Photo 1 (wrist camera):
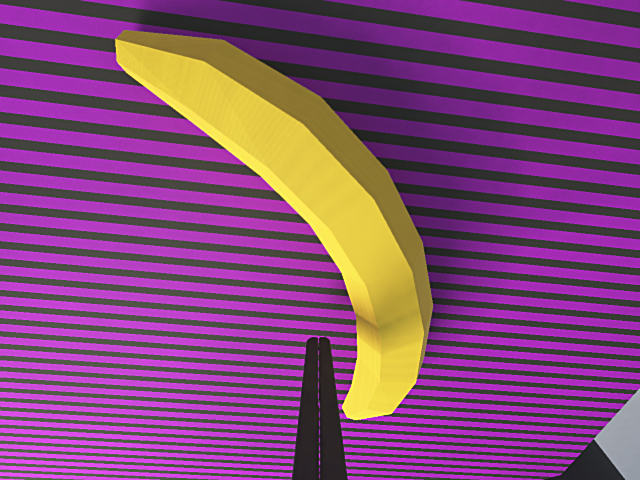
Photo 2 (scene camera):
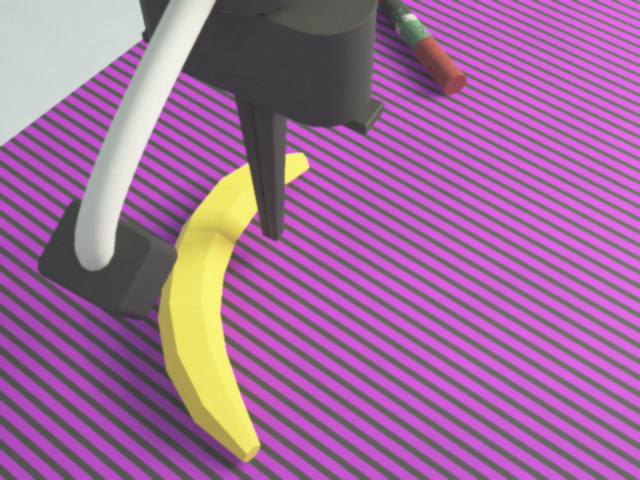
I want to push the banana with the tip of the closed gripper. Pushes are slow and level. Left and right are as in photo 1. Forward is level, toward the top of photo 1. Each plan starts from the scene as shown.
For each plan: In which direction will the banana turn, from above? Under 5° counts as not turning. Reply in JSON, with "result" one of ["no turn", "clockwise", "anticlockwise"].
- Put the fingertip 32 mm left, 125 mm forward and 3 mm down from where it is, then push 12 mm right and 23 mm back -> {"result": "no turn"}
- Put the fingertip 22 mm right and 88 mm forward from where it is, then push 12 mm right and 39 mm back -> {"result": "no turn"}
